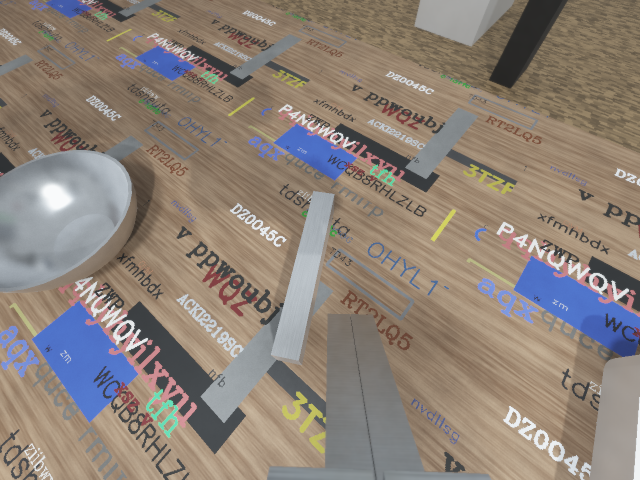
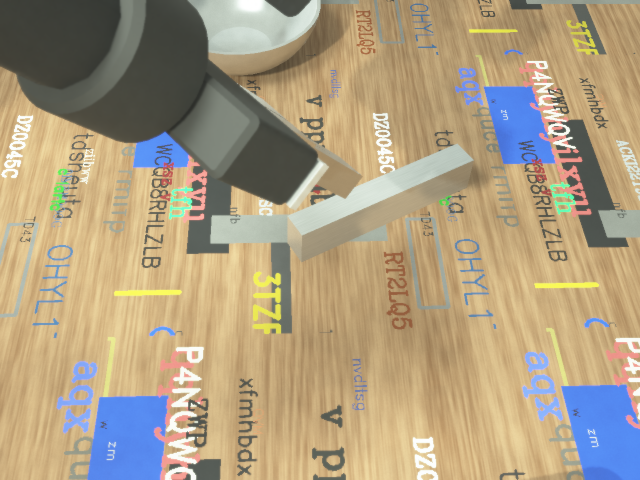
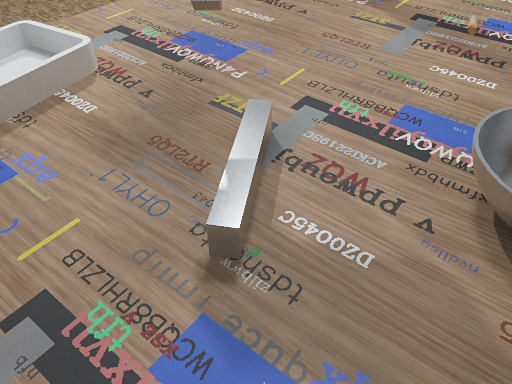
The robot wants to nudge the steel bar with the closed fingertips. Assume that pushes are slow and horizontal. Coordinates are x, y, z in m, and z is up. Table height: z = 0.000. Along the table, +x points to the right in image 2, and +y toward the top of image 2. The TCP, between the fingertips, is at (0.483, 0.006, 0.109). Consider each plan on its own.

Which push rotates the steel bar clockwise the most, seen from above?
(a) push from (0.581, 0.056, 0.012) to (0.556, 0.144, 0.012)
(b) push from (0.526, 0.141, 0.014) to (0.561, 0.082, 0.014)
(b)

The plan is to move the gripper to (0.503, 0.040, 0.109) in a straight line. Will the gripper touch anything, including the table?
No

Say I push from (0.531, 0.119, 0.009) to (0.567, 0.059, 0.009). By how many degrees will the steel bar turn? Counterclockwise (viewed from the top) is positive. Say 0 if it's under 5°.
-42

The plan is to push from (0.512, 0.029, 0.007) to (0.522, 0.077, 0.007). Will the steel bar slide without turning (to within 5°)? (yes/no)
yes

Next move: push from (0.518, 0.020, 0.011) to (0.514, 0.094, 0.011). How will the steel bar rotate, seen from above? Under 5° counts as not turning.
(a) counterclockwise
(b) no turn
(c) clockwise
c

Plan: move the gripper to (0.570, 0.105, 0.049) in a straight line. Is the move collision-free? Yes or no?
Yes

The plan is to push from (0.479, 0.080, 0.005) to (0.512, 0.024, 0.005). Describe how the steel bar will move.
It slides, and turns counterclockwise by about 40° (seen from above).

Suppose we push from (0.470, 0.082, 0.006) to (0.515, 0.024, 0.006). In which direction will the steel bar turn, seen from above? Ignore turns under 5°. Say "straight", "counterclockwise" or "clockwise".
counterclockwise

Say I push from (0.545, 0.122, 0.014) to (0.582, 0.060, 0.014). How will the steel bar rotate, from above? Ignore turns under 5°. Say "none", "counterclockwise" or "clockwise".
clockwise

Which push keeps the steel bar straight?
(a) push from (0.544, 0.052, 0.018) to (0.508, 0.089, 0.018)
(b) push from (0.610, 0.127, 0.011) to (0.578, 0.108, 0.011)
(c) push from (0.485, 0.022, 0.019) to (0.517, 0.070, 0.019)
(b)

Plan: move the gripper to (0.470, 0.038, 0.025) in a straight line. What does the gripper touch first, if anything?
The steel bar
